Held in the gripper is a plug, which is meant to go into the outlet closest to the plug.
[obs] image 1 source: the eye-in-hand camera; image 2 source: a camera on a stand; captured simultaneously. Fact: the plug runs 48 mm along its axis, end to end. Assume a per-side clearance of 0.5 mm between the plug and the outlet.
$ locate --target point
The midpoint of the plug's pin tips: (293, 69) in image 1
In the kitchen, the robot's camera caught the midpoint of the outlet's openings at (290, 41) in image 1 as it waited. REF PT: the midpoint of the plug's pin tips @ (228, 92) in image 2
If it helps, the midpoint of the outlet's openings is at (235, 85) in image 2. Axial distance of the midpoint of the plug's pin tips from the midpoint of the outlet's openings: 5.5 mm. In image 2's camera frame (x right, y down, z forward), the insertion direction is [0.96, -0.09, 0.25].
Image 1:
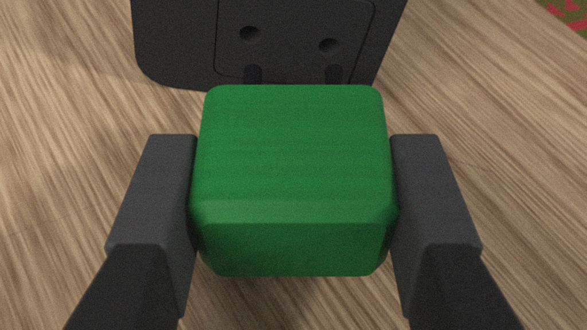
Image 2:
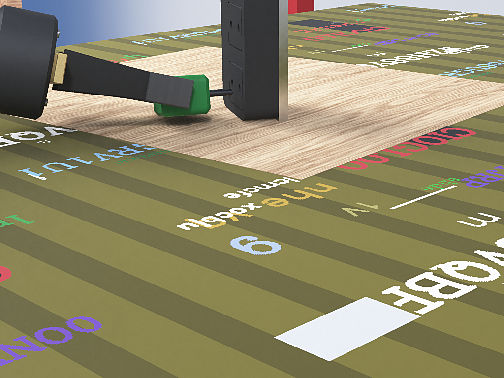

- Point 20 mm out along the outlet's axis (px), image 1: (289, 101)
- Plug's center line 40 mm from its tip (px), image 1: (293, 213)
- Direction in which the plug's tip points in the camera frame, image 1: [0.00, -0.79, 0.61]
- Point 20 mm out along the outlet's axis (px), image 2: (206, 87)
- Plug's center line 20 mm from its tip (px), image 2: (198, 94)
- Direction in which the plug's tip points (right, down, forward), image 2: [0.96, -0.09, 0.25]
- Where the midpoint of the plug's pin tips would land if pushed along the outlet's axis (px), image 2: (236, 91)
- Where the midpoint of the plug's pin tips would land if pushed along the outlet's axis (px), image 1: (293, 54)
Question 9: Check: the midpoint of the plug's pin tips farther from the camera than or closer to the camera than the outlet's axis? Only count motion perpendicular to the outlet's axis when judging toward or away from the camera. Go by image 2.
Closer
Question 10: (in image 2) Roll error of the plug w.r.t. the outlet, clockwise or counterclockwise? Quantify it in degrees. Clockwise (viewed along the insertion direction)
Counterclockwise, 10°
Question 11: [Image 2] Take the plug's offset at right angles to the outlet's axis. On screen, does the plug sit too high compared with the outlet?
No
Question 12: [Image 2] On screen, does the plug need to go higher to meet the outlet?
Yes
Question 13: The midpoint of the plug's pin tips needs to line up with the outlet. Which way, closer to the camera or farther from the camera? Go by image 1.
Closer
